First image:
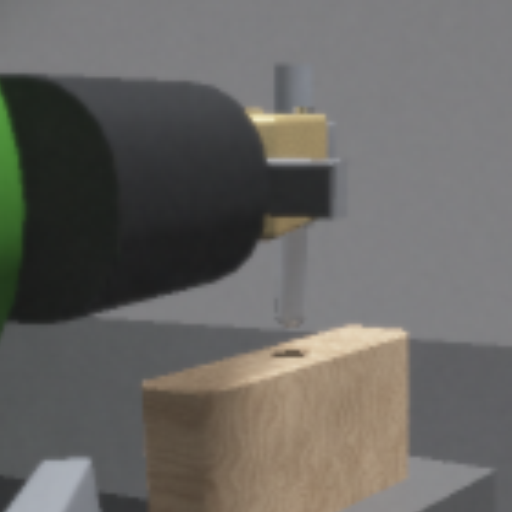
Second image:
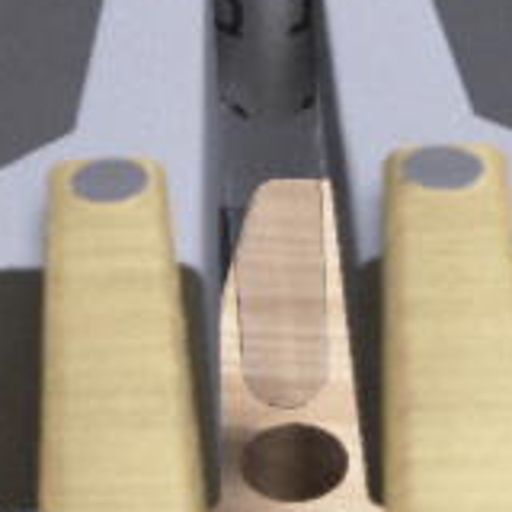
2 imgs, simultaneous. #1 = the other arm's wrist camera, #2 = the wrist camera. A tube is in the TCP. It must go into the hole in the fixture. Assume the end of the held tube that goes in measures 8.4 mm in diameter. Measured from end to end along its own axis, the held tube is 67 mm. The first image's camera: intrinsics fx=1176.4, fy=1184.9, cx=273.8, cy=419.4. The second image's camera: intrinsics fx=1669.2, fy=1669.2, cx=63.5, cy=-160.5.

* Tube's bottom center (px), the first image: (290, 327)
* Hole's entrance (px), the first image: (289, 354)
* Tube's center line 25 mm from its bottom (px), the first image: (291, 233)
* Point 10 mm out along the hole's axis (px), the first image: (288, 317)
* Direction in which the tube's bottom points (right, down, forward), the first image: [-0.01, 0.97, 0.25]
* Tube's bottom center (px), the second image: (287, 397)
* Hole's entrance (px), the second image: (294, 461)
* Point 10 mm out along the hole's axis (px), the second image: (284, 378)
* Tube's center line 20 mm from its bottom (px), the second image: (276, 221)
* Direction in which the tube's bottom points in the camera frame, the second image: [0.10, 0.92, 0.38]
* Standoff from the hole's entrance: 0.7 cm
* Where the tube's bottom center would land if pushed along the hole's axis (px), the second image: (293, 455)
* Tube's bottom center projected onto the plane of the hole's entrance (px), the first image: (291, 353)
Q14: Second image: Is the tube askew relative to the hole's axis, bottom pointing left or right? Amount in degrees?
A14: 2° left
